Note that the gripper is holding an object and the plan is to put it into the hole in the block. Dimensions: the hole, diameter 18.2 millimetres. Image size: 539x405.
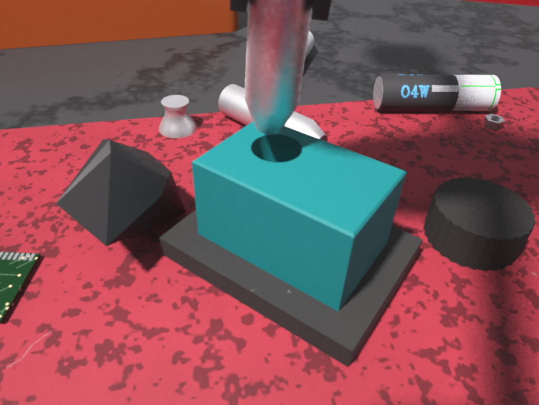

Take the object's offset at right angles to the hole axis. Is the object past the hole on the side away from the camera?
Yes

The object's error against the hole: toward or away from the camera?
Away

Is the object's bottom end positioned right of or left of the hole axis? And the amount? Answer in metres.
left, 0.0029 m

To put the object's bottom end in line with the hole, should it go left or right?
right

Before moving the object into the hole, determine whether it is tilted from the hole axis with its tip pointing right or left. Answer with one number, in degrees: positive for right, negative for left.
-3

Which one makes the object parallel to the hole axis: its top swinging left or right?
left

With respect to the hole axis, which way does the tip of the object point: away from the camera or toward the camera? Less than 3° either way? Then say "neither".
away
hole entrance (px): (276, 147)
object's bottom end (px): (269, 126)
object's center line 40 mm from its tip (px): (279, 8)
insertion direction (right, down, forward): [-0.03, 0.77, 0.64]
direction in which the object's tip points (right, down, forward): [-0.08, 0.71, 0.70]
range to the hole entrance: 16.0 cm
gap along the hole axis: 0.0076 m
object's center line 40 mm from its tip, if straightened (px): (273, 4)
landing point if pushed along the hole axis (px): (268, 144)
